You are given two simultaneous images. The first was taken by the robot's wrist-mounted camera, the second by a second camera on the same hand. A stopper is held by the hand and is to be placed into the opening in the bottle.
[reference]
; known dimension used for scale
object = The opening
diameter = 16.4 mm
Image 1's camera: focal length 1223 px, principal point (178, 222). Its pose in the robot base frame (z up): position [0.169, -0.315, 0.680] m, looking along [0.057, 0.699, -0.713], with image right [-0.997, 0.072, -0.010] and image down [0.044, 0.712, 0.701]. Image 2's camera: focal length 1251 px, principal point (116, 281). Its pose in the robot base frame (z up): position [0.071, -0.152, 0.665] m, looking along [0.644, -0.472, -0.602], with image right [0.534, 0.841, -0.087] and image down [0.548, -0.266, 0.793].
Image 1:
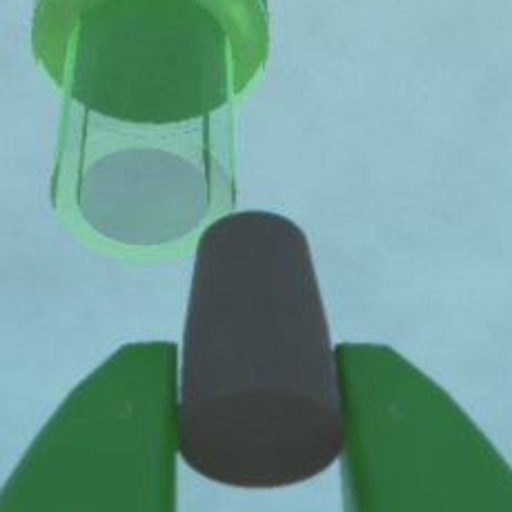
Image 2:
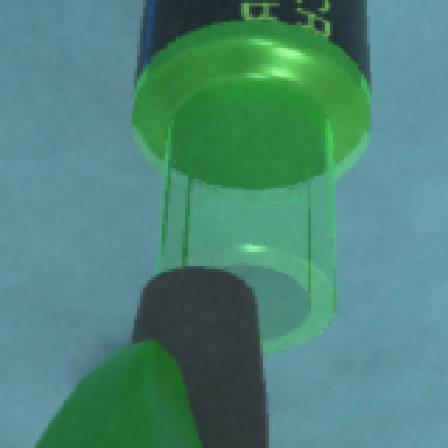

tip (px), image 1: (252, 250)
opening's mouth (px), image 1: (143, 198)
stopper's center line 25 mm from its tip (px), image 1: (259, 424)
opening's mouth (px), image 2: (244, 305)
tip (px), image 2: (198, 301)
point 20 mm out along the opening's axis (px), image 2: (240, 444)
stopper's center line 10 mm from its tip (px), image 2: (194, 375)
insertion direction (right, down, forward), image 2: [0.09, -0.79, 0.60]
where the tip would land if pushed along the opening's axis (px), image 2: (201, 243)
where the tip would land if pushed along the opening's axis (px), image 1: (250, 200)

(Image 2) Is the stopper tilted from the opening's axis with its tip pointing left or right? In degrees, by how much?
0°

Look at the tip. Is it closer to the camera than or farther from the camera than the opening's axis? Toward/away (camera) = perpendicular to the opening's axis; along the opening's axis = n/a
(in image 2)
closer

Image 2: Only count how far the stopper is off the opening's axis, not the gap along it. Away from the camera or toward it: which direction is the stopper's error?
Toward the camera.

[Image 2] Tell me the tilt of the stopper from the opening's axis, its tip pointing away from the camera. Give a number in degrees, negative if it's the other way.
0

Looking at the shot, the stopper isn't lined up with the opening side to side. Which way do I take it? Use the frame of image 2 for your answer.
Right

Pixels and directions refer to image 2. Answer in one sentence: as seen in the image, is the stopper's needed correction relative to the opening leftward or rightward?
Its needed correction is rightward.

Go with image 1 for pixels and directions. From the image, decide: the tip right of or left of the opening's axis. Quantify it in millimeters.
right, 13 mm
